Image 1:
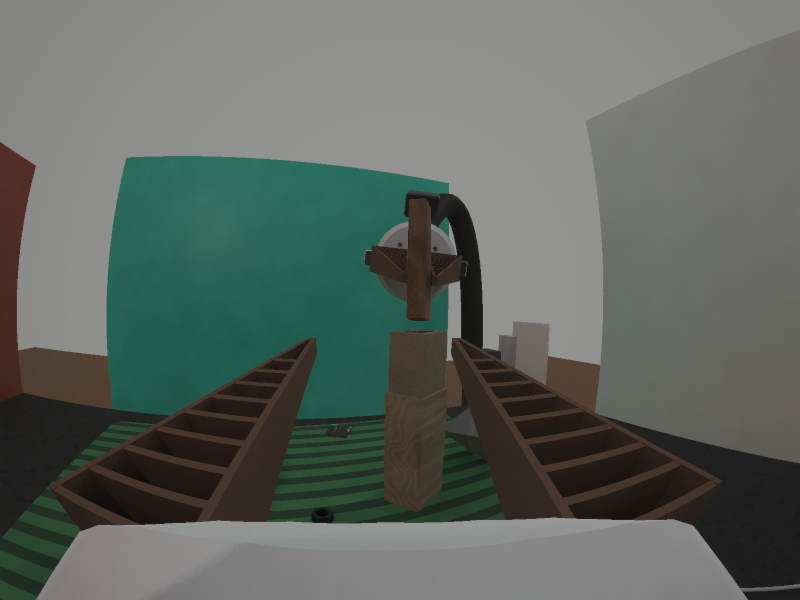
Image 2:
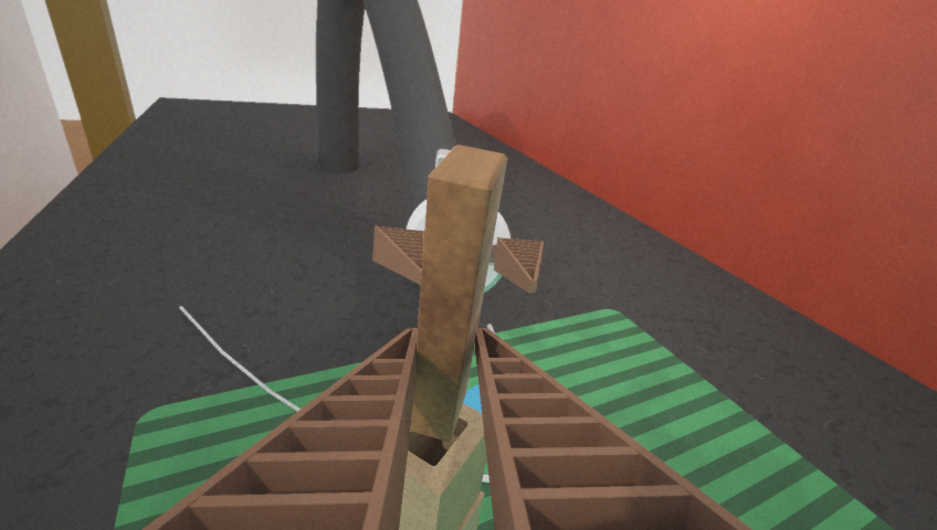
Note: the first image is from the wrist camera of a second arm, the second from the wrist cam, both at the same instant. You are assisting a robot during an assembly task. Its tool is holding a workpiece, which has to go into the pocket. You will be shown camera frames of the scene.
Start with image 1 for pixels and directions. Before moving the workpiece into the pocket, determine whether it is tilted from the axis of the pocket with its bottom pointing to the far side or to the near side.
near side
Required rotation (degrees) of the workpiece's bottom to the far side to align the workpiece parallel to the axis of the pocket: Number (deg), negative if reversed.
6
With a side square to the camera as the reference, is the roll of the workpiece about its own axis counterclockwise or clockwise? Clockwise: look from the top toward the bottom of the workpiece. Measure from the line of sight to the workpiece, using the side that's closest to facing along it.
clockwise
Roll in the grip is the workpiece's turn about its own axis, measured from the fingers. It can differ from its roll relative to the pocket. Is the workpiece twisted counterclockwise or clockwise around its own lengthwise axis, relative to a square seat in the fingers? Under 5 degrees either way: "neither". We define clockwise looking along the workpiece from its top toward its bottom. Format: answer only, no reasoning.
clockwise
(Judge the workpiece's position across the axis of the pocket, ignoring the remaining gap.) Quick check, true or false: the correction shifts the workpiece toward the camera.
False
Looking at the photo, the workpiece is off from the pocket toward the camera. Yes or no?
Yes
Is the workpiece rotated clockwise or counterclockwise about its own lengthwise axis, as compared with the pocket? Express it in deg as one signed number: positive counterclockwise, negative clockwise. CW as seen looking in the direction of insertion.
17
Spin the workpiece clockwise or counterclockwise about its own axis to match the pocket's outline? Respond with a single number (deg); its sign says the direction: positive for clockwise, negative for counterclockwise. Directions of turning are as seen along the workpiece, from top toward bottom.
17
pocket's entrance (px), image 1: (419, 331)
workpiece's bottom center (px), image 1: (418, 320)
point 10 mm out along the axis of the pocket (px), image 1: (419, 316)
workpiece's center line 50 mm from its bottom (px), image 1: (419, 247)
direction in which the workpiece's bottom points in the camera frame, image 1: [-0.02, 0.99, -0.14]
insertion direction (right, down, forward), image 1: [-0.02, 1.00, -0.04]
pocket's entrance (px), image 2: (435, 433)
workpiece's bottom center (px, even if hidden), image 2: (439, 412)
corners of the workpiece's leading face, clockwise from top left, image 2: (431, 386), (463, 395), (448, 441), (413, 430)
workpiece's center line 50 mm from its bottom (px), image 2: (455, 286)
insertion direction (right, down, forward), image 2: [-0.11, 0.87, 0.48]
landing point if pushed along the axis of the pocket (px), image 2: (437, 429)
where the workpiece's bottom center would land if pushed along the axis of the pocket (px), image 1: (418, 331)
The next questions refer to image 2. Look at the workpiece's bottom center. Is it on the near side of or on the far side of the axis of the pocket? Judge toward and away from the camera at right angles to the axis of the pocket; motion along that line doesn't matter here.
far side
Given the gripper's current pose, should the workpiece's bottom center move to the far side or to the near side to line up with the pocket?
near side
